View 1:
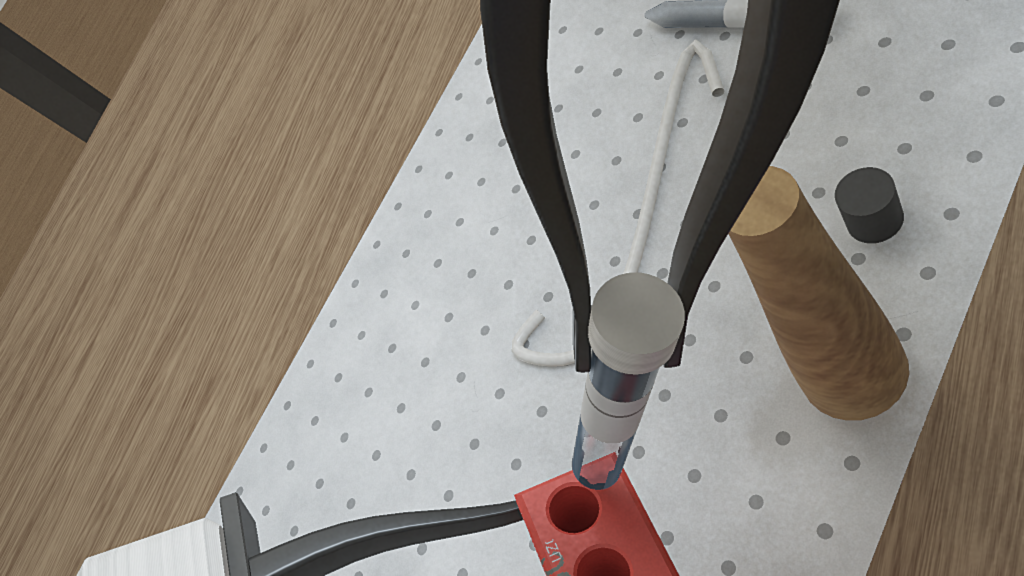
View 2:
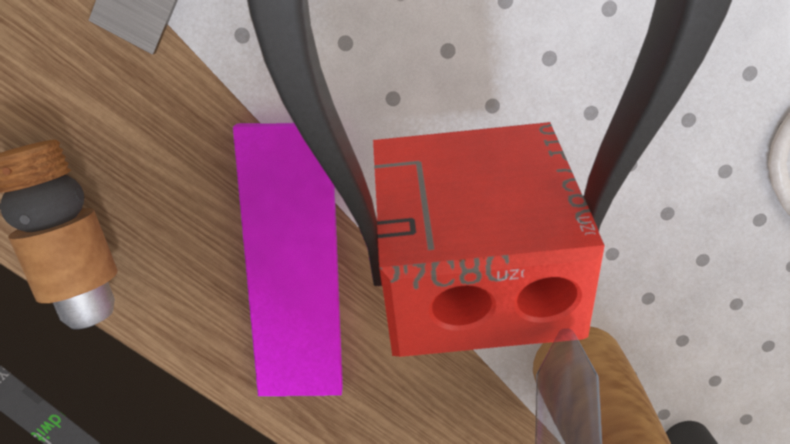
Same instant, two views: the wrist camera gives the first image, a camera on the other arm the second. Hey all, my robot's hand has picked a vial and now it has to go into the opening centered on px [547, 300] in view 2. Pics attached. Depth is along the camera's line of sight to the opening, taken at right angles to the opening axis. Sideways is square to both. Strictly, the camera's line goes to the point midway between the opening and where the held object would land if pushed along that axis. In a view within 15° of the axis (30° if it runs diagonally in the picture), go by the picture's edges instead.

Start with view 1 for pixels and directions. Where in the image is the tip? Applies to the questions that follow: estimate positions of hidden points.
(593, 478)
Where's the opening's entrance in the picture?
(573, 507)
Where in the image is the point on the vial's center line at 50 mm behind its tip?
(609, 418)
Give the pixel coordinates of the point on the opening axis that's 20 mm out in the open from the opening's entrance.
(565, 476)
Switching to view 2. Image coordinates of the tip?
(566, 332)
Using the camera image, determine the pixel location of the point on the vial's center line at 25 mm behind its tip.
(567, 425)
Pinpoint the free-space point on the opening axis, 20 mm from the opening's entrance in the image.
(568, 366)
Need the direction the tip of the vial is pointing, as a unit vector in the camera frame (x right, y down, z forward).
[0.17, -0.73, 0.66]
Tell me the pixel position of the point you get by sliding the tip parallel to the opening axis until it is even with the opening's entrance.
(562, 321)
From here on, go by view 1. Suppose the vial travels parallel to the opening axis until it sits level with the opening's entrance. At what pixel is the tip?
(594, 483)
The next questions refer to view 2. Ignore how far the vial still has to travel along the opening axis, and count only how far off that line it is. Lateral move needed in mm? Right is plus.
-1.9 mm
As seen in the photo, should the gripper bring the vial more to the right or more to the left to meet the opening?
It should bring it more to the left.
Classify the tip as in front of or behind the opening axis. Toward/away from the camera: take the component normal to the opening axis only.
behind
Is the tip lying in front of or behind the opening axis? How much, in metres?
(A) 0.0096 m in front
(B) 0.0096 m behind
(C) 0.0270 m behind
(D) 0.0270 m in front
B
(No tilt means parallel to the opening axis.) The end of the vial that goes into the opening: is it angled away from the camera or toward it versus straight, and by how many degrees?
Toward the camera, 2°
